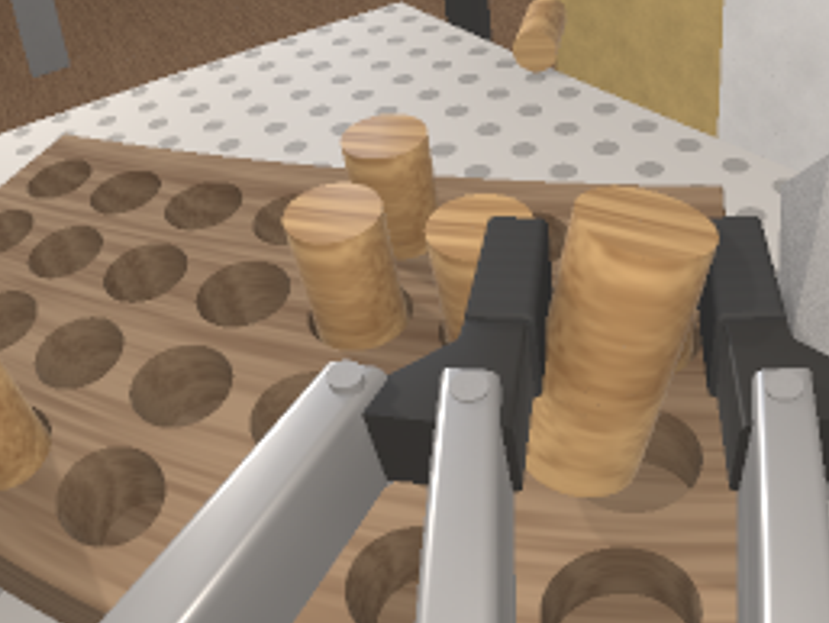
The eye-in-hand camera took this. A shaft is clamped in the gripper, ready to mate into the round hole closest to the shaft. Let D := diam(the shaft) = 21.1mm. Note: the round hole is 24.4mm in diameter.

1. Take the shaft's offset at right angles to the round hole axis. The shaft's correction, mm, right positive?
9.5 mm

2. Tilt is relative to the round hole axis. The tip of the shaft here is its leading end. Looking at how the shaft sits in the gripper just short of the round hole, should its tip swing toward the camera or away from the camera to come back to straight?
Its tip should swing 9° away from the camera.

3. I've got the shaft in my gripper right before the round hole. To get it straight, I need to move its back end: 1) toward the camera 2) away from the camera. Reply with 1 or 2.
1

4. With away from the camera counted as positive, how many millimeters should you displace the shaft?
1.6 mm

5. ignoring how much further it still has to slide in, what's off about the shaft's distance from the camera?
it's too close

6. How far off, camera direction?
1.6 mm too close to the camera.

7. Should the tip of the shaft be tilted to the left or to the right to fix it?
The tip should be tilted to the right.

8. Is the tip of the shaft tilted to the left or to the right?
The tip is tilted to the left.

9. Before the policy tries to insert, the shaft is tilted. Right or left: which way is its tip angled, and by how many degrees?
Left, 14 degrees
